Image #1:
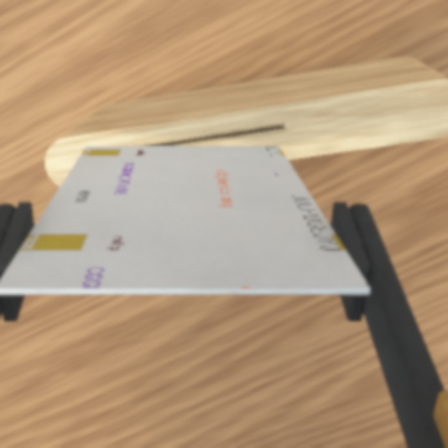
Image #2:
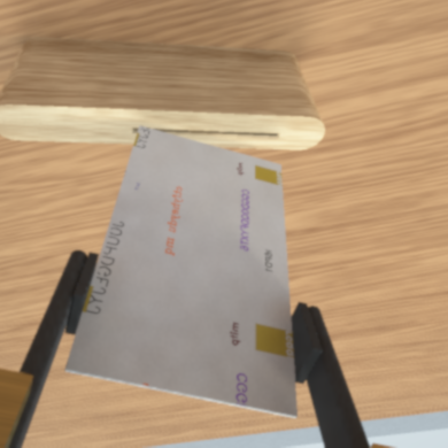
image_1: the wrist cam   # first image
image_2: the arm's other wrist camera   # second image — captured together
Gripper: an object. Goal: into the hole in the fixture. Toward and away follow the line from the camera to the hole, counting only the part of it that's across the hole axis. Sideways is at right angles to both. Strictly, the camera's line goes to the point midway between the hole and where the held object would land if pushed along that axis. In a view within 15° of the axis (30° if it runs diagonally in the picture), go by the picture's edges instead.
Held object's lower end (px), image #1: (182, 147)
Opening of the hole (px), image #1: (190, 141)
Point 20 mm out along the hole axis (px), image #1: (180, 161)
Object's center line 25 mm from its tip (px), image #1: (182, 172)
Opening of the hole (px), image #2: (207, 133)
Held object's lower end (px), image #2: (211, 145)
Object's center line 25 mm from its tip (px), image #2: (206, 195)
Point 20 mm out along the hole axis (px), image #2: (210, 170)
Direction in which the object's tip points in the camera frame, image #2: [0.10, -0.69, 0.72]
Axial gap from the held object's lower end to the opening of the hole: 6.7 mm
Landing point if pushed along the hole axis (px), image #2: (210, 134)
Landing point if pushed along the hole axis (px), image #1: (185, 140)

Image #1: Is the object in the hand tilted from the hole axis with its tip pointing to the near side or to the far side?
Far side

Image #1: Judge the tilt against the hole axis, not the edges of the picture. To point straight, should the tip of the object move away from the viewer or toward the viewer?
toward

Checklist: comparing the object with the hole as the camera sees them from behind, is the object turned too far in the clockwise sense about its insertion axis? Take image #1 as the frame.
Yes

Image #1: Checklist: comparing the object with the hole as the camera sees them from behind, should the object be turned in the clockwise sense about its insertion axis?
No

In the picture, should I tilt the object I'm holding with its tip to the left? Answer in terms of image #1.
No

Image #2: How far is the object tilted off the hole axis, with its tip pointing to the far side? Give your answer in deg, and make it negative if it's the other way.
1
